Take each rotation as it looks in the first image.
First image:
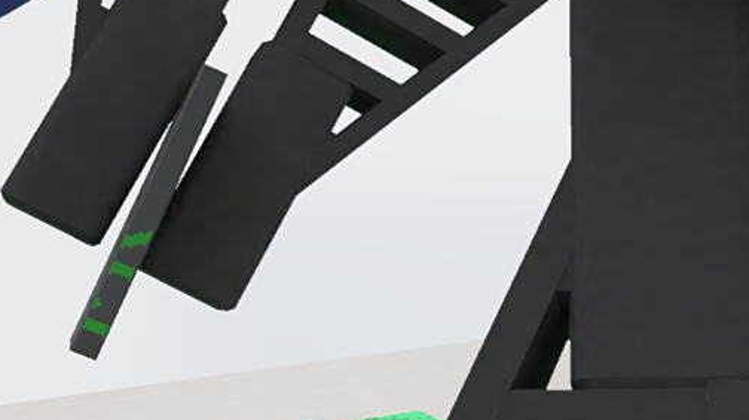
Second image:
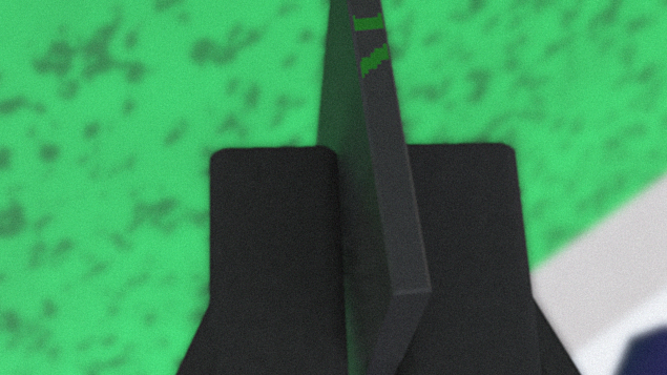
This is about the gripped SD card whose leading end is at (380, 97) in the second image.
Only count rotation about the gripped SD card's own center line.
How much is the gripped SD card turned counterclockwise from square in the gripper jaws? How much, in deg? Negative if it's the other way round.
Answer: 4.8
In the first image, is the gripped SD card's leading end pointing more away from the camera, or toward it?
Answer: Toward
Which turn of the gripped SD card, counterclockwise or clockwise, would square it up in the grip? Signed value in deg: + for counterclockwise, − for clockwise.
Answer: -4.8
